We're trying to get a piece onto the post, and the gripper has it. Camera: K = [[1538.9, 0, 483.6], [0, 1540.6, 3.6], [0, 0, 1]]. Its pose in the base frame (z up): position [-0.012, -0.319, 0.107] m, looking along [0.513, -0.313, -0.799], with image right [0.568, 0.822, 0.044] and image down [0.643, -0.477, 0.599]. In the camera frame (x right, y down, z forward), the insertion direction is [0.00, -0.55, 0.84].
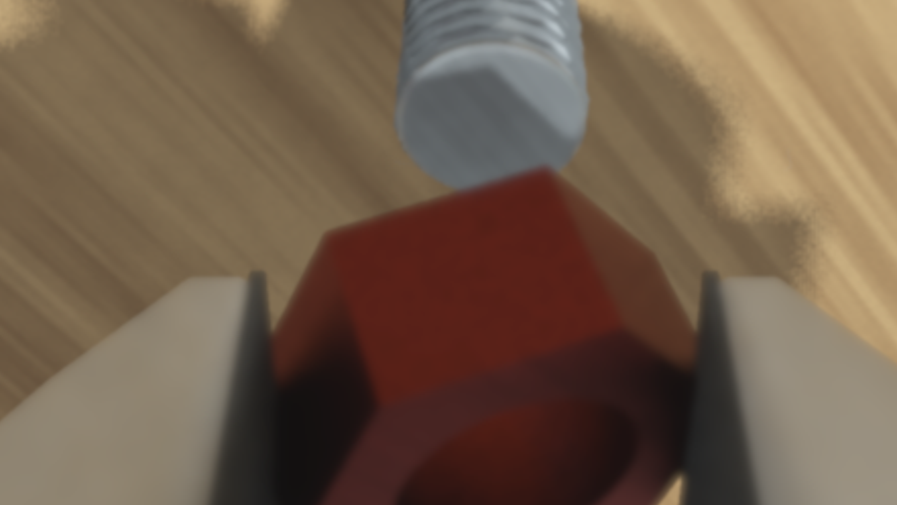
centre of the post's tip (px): (491, 124)
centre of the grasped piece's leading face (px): (453, 312)
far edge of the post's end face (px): (490, 197)
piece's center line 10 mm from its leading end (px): (516, 477)
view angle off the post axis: 38°
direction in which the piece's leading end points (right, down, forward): [-0.31, -0.63, 0.71]
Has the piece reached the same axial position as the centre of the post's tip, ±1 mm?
no
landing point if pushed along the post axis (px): (458, 122)
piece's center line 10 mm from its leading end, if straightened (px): (450, 467)
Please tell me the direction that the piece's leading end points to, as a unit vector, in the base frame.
[-0.22, -0.17, -0.96]
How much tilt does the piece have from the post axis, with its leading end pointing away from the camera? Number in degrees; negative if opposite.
-8
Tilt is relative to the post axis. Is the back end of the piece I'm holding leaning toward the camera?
No.
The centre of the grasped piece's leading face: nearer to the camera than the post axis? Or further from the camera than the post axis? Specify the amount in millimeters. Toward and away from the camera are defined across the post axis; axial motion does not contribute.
nearer, 0.1 mm
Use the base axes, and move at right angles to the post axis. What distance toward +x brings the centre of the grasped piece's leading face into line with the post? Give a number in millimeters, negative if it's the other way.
+1.3
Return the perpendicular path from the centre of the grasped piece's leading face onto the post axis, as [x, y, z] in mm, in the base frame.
[1.3, 1.6, 0.1]
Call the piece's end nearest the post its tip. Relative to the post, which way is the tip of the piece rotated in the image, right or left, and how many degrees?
Left, 18 degrees
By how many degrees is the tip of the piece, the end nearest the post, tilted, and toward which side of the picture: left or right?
18° to the left
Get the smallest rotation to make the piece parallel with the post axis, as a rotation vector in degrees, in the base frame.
[10, -17, 1]
